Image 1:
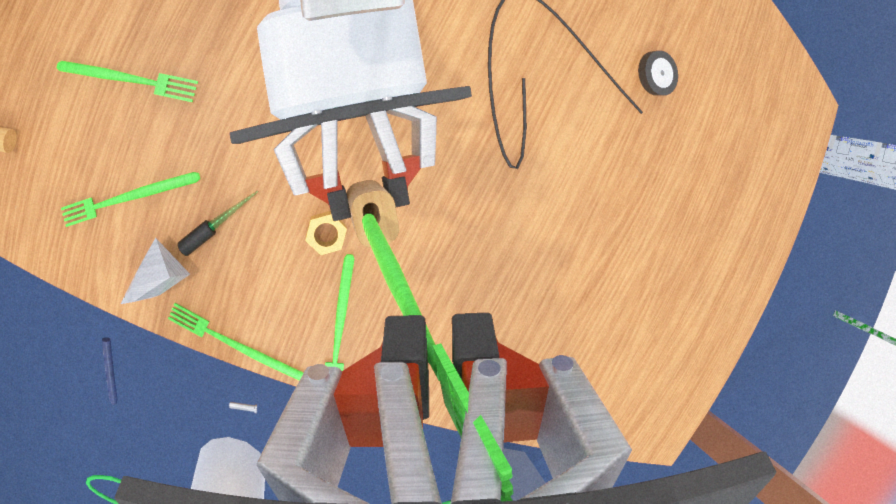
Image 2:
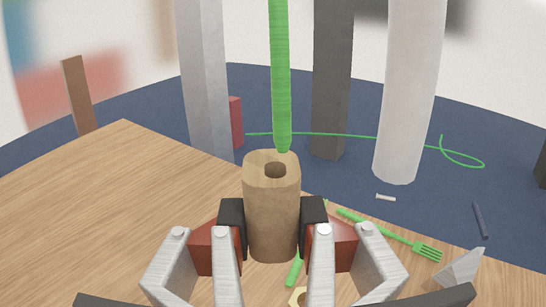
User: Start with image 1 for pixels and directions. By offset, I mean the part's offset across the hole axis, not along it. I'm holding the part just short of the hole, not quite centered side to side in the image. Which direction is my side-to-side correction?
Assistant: Rightward.
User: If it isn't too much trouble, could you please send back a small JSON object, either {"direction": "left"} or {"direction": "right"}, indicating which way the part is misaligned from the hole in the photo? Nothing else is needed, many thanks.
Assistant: {"direction": "left"}
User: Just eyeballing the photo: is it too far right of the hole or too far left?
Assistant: It's too far left.
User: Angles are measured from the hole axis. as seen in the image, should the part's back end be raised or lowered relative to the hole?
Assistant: it should be raised.
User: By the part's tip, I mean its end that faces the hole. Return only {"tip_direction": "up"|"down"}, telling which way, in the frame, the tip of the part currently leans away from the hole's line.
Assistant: {"tip_direction": "up"}
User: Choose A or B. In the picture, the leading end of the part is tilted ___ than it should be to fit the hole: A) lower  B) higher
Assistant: B
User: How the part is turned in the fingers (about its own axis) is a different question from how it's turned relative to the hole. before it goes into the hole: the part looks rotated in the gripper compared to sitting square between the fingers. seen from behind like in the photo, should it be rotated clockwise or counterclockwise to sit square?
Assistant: clockwise
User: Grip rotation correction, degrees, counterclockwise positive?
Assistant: -7°
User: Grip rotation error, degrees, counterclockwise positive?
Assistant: +7°
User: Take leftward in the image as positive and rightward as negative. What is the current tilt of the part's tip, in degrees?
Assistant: 2°
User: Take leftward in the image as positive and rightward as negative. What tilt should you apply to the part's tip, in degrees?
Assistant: -2°
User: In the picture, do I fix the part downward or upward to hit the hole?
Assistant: Fix it upward in the picture.
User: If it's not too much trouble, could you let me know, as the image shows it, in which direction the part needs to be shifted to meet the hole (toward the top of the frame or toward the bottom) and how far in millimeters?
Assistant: Toward the top of the frame, 2 mm
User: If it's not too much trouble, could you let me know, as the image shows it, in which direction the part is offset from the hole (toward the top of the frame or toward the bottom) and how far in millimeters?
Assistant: Toward the bottom of the frame, 2 mm
